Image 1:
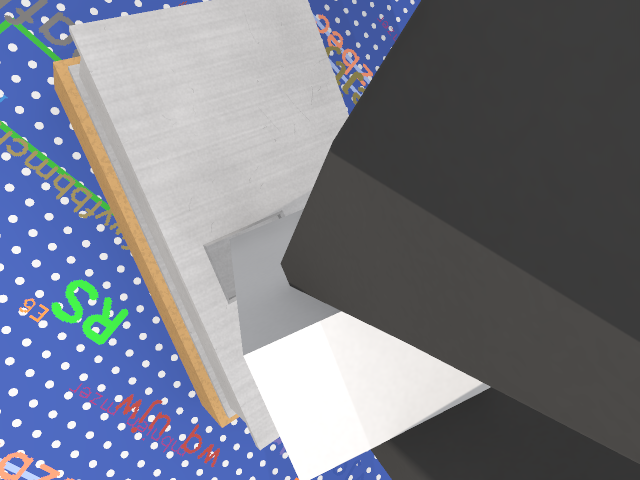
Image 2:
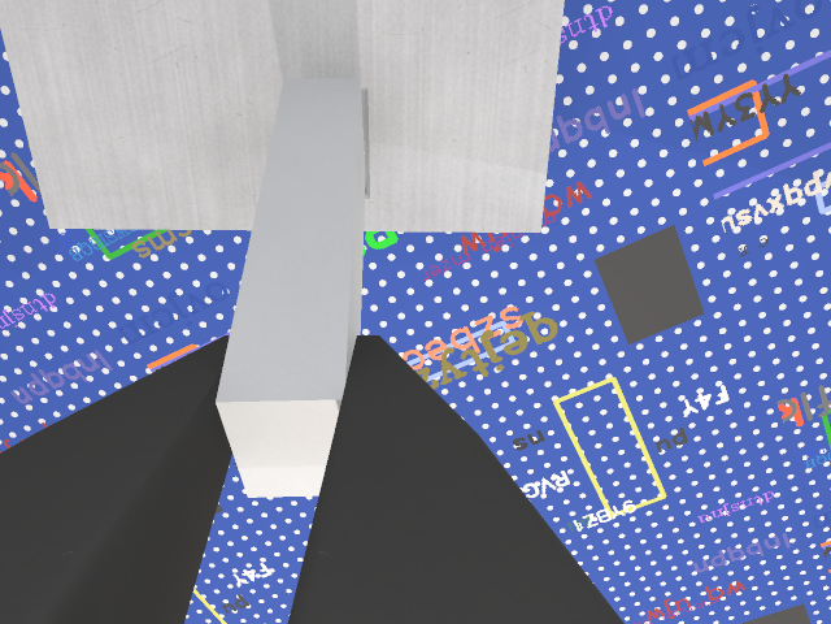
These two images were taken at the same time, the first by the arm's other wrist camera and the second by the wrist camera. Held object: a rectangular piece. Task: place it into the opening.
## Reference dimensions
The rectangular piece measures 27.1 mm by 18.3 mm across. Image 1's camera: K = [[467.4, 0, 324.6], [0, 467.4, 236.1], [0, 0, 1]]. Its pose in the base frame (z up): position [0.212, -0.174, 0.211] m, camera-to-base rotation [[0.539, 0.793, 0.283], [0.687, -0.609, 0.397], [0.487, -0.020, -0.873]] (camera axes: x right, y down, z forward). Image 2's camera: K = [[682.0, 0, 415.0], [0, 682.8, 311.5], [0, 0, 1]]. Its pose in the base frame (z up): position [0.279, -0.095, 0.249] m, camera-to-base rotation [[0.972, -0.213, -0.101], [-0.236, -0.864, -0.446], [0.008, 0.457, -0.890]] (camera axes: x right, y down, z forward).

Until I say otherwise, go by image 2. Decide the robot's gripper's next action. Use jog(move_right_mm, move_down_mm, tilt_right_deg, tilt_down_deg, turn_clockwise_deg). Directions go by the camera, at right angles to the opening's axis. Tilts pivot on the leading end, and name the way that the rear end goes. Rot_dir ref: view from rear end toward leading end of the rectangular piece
jog(-0.2, 5.9, -1, -19, 1)
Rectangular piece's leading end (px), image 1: (280, 248)
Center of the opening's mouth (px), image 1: (256, 255)
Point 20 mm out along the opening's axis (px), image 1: (281, 256)
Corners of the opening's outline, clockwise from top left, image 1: (207, 246), (281, 213), (301, 264), (230, 300)
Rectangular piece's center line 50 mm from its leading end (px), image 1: (308, 285)
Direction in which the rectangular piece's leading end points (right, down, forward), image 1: [-0.21, -0.13, 0.97]
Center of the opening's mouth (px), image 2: (330, 145)
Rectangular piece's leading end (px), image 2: (327, 128)
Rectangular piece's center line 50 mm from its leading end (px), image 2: (312, 259)
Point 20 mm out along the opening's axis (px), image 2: (322, 164)
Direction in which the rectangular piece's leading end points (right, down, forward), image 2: [-0.03, -0.72, 0.69]
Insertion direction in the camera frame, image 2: [-0.01, -0.46, 0.89]
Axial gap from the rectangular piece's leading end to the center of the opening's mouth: 0.007 m
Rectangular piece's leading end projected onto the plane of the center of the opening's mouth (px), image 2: (330, 122)
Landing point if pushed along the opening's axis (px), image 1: (271, 248)

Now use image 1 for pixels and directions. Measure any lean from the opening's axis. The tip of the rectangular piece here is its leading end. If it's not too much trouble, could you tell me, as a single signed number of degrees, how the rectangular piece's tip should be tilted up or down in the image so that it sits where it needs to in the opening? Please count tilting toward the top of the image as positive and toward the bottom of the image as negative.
-9°

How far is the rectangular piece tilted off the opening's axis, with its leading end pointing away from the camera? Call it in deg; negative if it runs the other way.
16

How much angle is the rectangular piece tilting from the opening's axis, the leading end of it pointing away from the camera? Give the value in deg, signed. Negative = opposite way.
16
